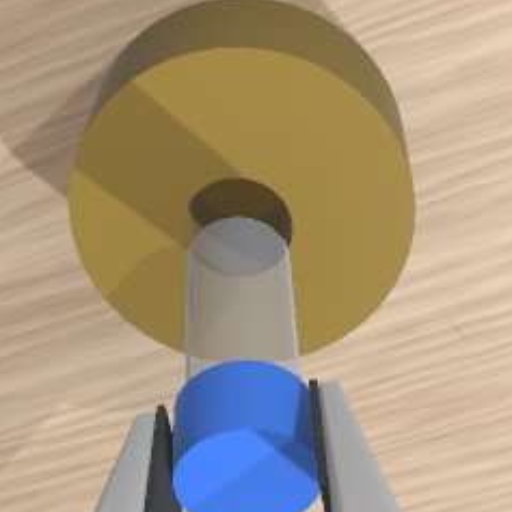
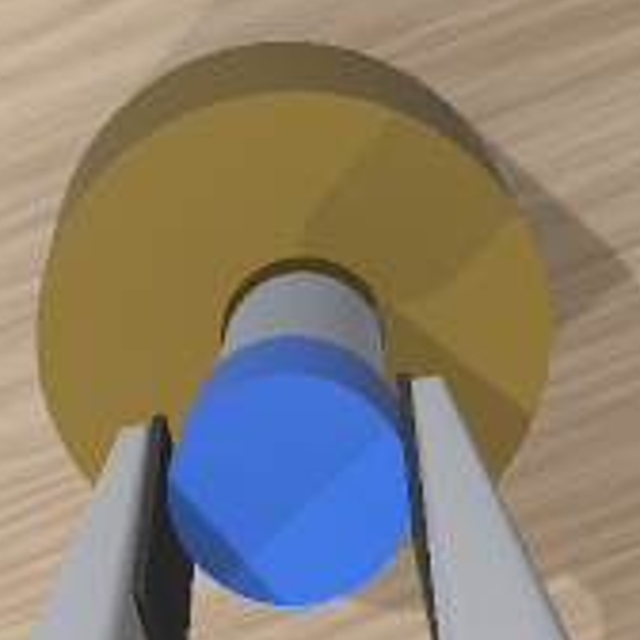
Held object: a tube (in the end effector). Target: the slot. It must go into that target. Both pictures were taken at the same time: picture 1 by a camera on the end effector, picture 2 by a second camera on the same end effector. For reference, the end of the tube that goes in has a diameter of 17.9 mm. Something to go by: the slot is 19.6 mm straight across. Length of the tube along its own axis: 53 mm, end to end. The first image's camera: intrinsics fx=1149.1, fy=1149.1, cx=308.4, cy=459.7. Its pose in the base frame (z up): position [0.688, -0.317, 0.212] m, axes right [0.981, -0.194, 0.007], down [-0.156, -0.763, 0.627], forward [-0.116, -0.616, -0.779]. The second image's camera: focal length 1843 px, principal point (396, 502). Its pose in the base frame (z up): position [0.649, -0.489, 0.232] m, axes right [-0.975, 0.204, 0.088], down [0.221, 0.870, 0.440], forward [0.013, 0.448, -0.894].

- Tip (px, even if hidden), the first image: (238, 257)
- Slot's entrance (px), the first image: (238, 228)
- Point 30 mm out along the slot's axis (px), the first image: (230, 318)
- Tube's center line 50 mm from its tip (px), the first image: (247, 465)
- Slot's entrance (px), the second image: (303, 335)
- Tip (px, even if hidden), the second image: (303, 347)
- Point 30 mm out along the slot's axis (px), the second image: (316, 438)
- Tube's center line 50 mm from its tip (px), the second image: (291, 480)
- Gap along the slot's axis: 7.6 mm
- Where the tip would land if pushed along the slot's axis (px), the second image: (301, 324)
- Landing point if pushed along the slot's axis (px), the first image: (239, 236)
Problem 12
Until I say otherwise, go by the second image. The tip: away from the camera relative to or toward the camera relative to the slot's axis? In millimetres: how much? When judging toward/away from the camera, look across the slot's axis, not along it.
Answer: Toward, 1.5 mm
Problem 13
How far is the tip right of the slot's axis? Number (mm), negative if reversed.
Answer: -0.1
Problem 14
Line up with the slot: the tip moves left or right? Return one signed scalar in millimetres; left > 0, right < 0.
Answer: -0.1
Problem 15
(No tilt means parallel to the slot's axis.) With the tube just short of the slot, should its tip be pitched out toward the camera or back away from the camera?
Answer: Out toward the camera
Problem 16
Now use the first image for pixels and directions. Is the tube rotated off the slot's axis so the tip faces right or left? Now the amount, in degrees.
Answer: Left, 4°
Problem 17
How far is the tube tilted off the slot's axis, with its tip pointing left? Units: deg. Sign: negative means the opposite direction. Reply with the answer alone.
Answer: 4
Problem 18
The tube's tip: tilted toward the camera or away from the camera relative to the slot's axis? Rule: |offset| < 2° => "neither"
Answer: Toward
